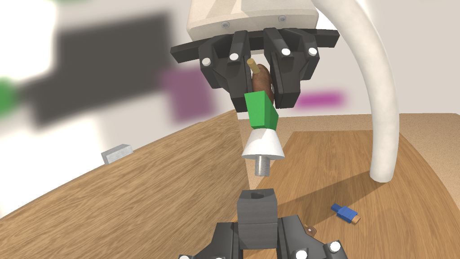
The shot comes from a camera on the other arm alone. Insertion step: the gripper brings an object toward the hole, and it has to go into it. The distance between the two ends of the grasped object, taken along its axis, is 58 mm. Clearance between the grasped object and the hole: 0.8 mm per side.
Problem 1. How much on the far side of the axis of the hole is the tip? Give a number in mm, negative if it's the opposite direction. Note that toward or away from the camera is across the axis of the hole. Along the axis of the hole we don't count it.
-1.8
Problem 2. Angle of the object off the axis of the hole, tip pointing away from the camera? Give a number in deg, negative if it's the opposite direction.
-11
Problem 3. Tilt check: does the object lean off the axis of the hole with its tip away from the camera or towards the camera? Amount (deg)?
11° towards
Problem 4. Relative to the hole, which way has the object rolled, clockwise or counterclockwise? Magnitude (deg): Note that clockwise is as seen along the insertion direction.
17° clockwise
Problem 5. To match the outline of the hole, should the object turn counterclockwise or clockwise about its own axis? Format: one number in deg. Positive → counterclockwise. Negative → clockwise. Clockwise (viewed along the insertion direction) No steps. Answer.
+17
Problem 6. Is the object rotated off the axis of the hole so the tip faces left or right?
left
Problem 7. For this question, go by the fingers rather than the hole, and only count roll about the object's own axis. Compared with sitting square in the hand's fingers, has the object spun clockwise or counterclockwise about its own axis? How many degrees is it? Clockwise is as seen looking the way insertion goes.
16° clockwise
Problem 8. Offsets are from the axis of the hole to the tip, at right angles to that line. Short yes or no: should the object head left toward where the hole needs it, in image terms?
Yes
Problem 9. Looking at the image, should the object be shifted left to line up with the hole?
Yes
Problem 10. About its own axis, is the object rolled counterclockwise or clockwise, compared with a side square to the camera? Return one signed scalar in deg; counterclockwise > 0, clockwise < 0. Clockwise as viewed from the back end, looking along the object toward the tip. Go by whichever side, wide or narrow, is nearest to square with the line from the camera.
-16
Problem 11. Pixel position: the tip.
(262, 176)
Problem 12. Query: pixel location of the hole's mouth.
(257, 195)
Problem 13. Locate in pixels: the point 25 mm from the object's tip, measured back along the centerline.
(263, 125)
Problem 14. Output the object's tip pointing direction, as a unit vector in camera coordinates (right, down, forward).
[-0.07, 0.96, -0.28]
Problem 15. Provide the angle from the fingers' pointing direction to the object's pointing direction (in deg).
7
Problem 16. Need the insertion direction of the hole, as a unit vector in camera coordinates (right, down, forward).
[0.07, 0.99, -0.12]
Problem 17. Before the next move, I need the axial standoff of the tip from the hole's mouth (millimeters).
9.8
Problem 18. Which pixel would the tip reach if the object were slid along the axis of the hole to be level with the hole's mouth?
(263, 195)
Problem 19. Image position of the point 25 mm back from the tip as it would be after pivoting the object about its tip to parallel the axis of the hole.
(258, 123)
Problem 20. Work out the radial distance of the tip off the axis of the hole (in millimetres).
3.4
